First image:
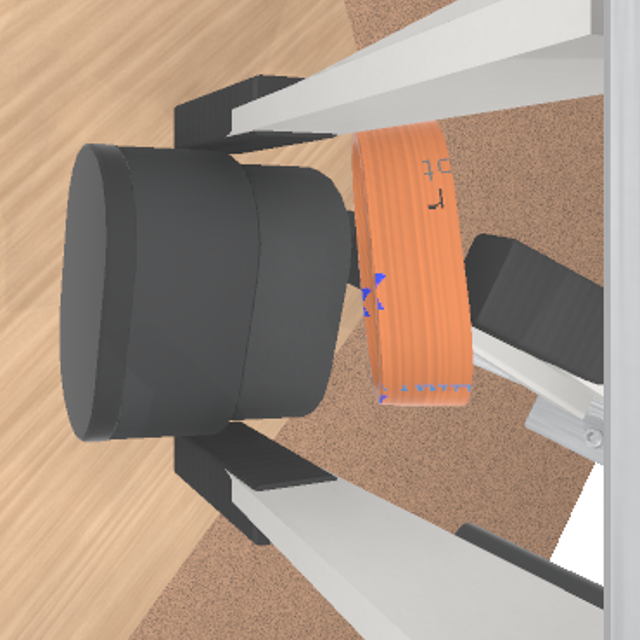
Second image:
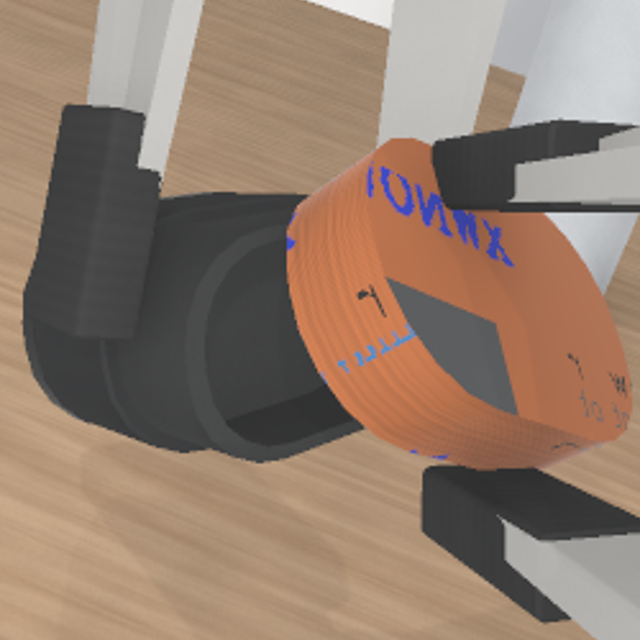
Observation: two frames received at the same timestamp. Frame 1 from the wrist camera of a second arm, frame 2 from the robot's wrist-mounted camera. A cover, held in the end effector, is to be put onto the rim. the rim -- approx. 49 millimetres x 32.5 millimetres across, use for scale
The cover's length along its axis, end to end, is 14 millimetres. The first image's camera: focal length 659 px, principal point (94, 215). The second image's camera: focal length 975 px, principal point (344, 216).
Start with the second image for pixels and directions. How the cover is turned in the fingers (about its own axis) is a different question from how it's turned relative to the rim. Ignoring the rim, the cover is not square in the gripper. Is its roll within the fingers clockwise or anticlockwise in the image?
Clockwise

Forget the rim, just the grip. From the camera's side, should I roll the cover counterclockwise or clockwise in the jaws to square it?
counterclockwise

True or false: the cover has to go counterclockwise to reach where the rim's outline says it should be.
True.

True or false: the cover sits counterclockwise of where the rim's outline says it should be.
False.

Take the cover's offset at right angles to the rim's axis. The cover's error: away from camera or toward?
Away from the camera.

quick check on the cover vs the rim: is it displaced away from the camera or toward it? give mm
away from the camera, 5 mm

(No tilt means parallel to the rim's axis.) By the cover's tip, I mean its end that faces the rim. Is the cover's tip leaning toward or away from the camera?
It's leaning toward the camera.

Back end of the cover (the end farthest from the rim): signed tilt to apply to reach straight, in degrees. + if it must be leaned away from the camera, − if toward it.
-5°
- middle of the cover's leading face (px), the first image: (364, 263)
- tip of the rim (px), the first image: (294, 290)
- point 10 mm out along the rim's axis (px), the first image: (339, 290)
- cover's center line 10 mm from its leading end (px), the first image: (419, 260)
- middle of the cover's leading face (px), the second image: (430, 333)
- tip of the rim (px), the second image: (329, 330)
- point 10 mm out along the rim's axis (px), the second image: (377, 338)
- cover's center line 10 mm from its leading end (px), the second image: (487, 302)
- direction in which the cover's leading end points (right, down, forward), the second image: [-0.71, 0.47, 0.53]
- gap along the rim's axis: 14 mm
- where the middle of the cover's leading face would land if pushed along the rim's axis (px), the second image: (358, 322)
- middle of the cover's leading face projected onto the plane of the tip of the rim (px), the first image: (298, 263)

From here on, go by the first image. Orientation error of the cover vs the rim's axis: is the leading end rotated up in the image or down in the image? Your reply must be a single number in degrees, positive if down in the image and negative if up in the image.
3
